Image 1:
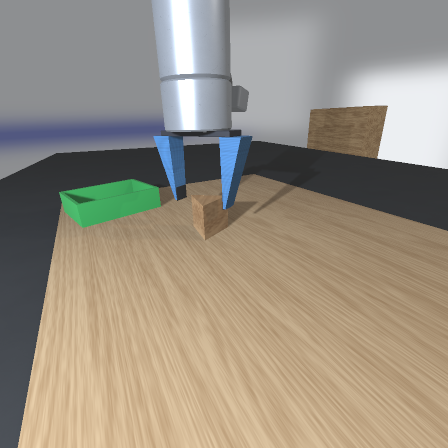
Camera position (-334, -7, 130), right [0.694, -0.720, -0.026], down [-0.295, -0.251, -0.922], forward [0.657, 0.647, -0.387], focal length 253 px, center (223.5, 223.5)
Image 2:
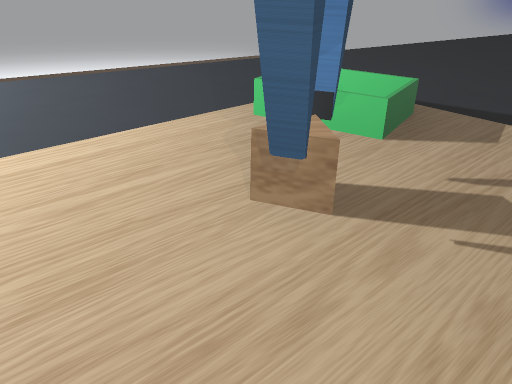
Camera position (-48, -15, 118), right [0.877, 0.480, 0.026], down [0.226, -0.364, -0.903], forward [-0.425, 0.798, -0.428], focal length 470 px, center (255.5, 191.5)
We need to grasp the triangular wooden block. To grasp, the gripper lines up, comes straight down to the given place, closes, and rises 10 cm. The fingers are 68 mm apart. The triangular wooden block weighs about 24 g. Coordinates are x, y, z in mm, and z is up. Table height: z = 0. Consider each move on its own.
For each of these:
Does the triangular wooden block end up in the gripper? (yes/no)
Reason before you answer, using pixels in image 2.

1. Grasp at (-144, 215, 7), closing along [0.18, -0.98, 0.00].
Open fingertips: (280, 207) and (309, 162)
Their height above the table: 7 mm
Way in: clear.
The fingers overlap it by 35 mm from their tips.
Width at the pads: 39 mm
Once gripped, the pads press on it head-on.
Weight: about 24 g
Center of mass: (299, 163), 6 mm horizontally from the middle of where it's gripped
The pads can hold that.
Answer: yes

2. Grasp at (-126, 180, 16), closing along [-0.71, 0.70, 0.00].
Open fingertips: (277, 172) and (329, 231)
Their height above the table: 16 mm
Way in: a finger hits the triangular wooden block at (294, 126).
Answer: no

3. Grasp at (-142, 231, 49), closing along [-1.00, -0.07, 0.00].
Open fingertips: (260, 98) and (375, 114)
Their height above the table: 49 mm
Way in: clear.
Between the pads: nothing. They close 6 mm short of it.
Answer: no
